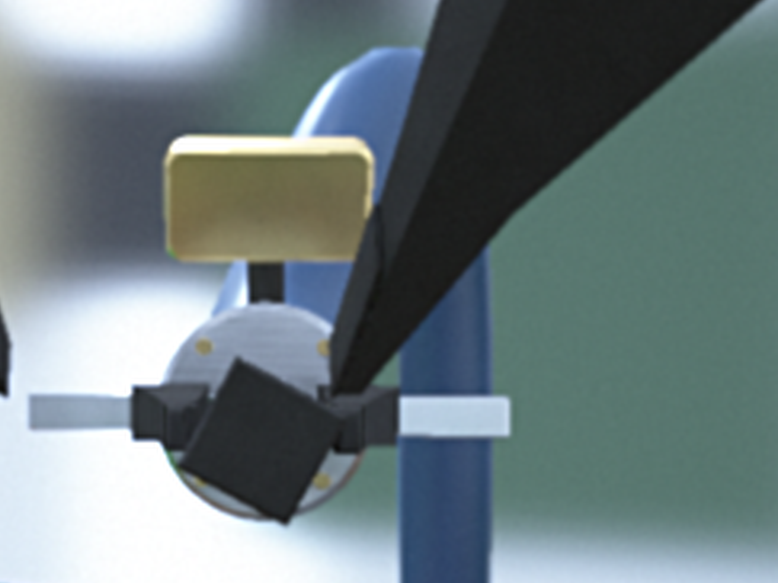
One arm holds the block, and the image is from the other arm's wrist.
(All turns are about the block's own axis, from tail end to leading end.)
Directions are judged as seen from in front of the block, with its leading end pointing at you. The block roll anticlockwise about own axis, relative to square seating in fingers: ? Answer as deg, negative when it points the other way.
-28
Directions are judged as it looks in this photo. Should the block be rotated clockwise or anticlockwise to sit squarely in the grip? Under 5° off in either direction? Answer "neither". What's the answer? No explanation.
Anticlockwise
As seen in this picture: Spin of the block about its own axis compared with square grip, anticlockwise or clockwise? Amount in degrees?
Clockwise, 28°
